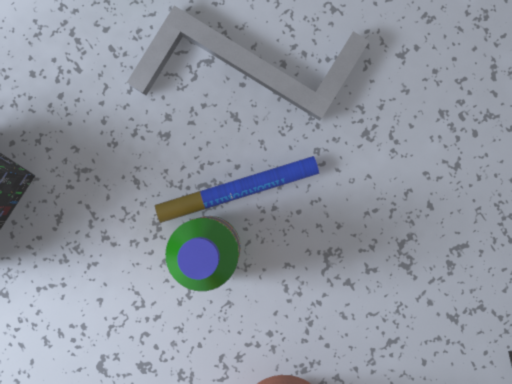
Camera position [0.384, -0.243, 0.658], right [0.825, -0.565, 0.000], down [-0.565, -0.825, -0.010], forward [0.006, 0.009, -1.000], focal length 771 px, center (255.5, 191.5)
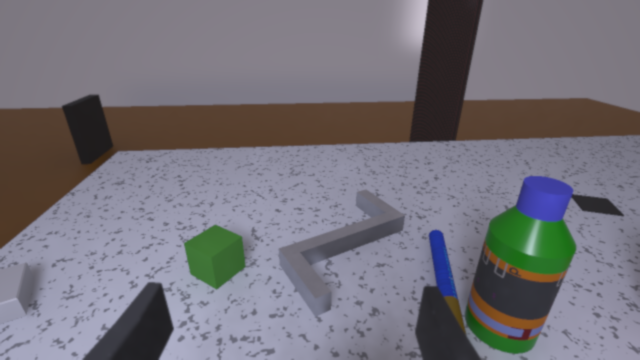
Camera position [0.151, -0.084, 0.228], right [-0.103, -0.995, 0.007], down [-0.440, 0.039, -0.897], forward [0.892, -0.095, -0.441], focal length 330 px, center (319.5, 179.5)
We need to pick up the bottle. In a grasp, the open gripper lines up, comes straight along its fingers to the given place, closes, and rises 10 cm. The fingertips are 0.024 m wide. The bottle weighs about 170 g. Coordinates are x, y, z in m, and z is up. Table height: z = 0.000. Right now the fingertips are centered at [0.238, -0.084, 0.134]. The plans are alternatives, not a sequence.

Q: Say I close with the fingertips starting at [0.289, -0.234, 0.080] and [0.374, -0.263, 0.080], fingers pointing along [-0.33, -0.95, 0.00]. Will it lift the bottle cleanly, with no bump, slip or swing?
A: Yes

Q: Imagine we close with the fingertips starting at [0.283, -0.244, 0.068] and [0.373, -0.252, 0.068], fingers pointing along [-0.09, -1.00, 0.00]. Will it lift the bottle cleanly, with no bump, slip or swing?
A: Yes.

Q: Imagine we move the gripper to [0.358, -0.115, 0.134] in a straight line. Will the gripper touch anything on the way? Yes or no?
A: No

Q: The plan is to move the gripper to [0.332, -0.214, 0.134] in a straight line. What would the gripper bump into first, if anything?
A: The bottle

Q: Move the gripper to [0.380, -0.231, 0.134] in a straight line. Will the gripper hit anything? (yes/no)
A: yes
